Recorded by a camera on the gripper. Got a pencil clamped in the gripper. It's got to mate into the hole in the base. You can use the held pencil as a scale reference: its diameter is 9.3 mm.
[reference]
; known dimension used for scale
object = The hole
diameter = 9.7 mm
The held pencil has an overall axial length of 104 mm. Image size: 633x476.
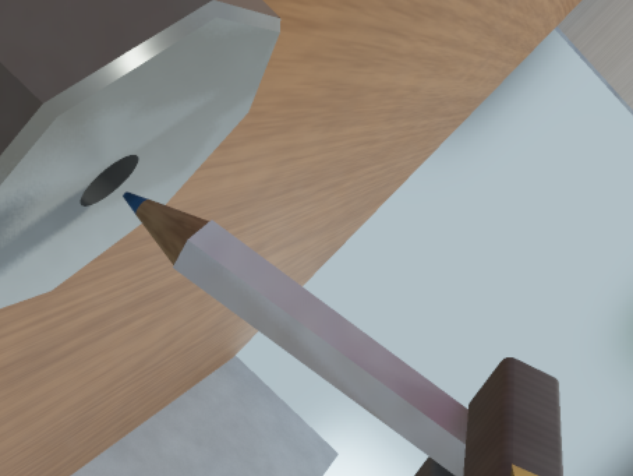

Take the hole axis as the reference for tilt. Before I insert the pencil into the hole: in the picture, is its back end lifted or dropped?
Lifted
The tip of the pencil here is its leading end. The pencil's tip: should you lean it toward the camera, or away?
toward
